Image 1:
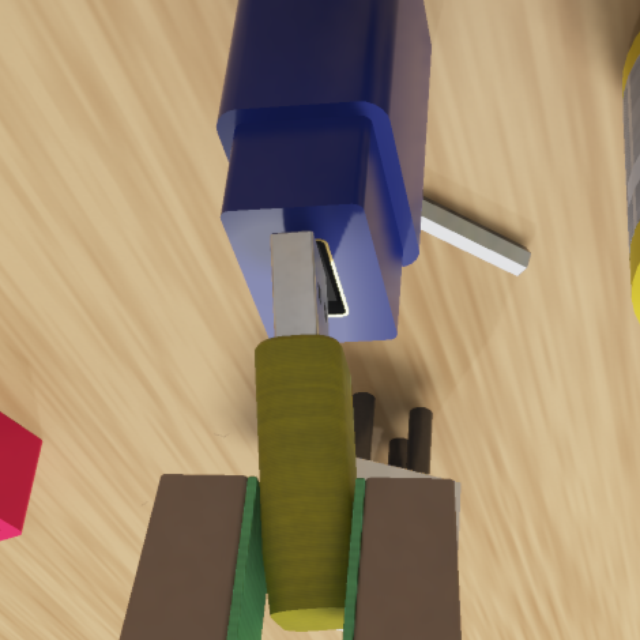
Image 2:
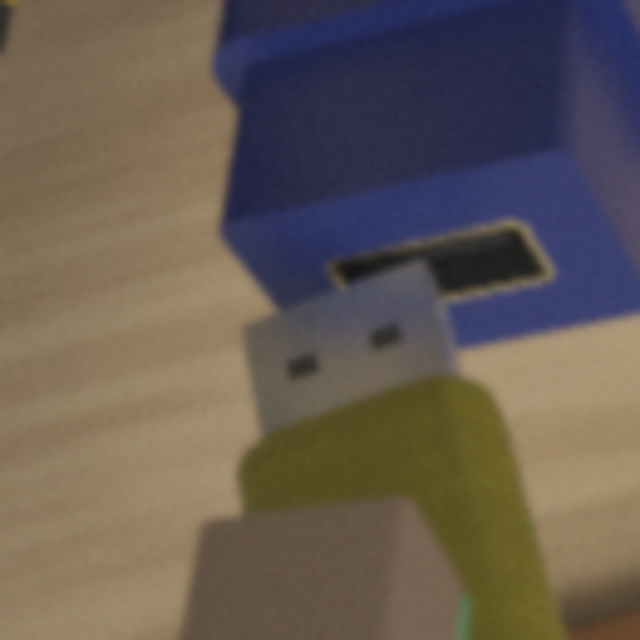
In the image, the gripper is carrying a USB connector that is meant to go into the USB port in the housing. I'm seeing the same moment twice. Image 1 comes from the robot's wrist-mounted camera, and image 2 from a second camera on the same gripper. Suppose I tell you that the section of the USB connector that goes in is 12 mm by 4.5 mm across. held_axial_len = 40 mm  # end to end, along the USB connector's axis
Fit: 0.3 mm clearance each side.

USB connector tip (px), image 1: (299, 255)
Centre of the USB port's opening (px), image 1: (313, 279)
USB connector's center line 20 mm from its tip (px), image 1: (307, 432)
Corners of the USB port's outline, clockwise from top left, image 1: (277, 242), (324, 240), (347, 313), (304, 316)
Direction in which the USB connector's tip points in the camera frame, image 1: [-0.08, -0.97, 0.22]
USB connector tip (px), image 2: (343, 315)
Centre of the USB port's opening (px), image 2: (440, 269)
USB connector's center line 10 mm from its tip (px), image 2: (368, 426)
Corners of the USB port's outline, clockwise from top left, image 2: (328, 263), (518, 222), (551, 275), (365, 314)
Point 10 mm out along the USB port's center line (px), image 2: (426, 401)
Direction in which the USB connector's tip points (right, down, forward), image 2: [-0.24, -0.75, 0.61]
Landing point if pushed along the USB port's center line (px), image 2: (347, 289)
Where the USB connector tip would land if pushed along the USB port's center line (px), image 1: (300, 241)
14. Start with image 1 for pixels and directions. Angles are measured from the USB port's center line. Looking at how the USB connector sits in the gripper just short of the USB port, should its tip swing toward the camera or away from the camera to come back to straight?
Its tip should swing 16° away from the camera.
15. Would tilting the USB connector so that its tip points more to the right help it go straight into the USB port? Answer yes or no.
yes
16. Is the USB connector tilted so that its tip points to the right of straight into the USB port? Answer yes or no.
no
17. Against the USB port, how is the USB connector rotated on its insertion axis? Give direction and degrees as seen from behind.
Clockwise 6°
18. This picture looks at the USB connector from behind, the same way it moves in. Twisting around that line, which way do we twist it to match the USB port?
Counterclockwise.
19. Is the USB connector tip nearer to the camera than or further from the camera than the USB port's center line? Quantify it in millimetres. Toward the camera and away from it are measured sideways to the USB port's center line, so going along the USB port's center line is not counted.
Nearer, 6.0 mm
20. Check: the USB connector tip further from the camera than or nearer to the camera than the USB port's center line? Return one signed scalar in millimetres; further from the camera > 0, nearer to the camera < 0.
-6.0
